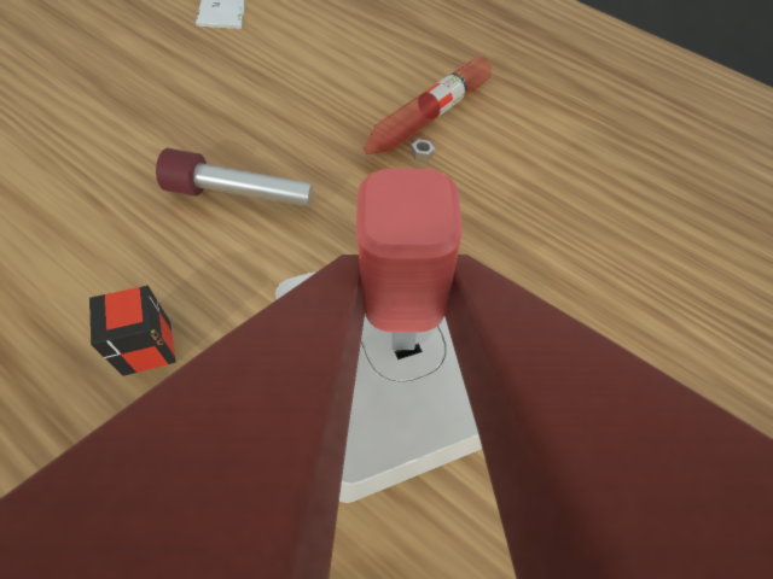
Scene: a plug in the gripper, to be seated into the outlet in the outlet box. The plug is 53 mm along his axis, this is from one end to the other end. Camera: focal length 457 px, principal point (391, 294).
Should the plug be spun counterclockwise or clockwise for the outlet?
Counterclockwise
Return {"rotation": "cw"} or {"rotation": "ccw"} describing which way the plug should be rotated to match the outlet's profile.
{"rotation": "ccw"}
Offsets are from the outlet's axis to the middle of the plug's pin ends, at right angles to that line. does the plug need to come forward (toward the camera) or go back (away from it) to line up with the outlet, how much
forward, 1 mm
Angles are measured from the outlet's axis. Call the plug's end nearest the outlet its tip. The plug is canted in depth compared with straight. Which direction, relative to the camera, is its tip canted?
Away from the camera
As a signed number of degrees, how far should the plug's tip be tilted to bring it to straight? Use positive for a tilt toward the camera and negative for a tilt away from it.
+3.4°
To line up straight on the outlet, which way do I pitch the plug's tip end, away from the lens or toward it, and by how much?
Toward the lens, 3.4°
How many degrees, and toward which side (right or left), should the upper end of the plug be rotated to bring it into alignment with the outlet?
5.8° to the right
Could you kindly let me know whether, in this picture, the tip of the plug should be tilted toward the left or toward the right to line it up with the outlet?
The tip should be tilted toward the left.
